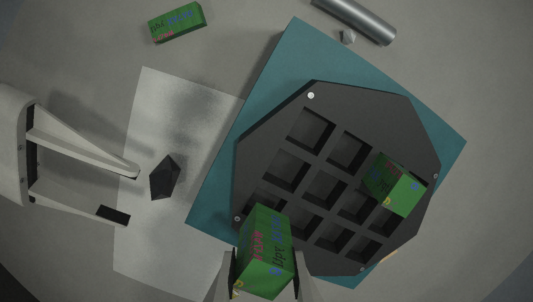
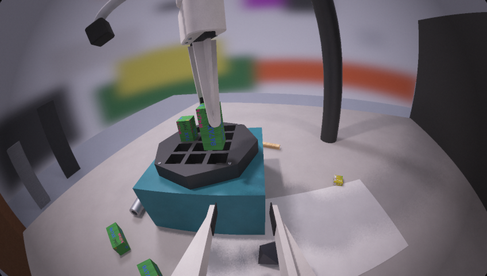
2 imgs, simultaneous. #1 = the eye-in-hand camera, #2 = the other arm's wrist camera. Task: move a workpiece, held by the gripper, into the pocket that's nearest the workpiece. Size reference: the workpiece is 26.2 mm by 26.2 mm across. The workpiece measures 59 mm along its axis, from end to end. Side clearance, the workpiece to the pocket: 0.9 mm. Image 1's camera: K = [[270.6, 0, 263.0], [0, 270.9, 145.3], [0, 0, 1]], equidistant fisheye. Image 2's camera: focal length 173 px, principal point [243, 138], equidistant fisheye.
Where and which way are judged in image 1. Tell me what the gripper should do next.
It's lined up and straight, so slide it straight in.
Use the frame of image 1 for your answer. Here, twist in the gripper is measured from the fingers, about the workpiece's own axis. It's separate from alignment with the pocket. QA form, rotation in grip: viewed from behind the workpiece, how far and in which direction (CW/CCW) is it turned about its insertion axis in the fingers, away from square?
29° CW
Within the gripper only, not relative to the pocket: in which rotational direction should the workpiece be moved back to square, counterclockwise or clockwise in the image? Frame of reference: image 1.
Counterclockwise
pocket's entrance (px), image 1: [264, 207]
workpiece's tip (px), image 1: [264, 222]
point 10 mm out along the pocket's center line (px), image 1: [264, 214]
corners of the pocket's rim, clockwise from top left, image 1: [256, 186], [288, 201], [270, 226], [240, 213]
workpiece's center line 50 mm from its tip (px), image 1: [263, 270]
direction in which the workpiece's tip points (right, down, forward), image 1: [0.01, -0.31, 0.95]
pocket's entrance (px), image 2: [217, 158]
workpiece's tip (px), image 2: [215, 145]
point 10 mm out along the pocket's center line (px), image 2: [216, 152]
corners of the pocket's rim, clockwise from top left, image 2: [211, 153], [228, 153], [225, 163], [206, 164]
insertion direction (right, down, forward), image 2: [0.08, 0.88, 0.46]
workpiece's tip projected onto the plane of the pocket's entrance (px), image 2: [217, 158]
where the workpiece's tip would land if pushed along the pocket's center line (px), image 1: [264, 207]
